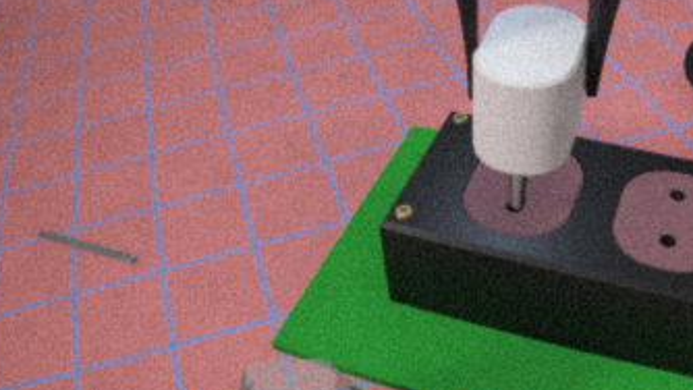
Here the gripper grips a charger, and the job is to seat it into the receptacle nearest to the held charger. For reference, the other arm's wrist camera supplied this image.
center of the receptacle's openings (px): [524, 184]
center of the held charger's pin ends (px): [526, 180]
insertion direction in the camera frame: [-0.01, 0.77, 0.64]
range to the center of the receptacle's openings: 22.1 cm
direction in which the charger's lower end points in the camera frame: [-0.01, 0.76, 0.65]
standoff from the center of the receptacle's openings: 0.9 cm
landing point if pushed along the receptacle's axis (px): [525, 205]
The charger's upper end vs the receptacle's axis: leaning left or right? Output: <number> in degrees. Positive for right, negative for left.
0
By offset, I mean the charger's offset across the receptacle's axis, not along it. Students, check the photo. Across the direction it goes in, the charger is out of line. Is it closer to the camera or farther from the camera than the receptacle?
Closer
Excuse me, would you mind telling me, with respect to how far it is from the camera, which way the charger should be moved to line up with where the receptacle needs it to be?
Farther from the camera
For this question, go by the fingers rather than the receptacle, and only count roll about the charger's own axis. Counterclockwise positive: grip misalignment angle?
-19°
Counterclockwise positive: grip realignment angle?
+19°
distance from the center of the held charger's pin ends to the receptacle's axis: 0.8 cm
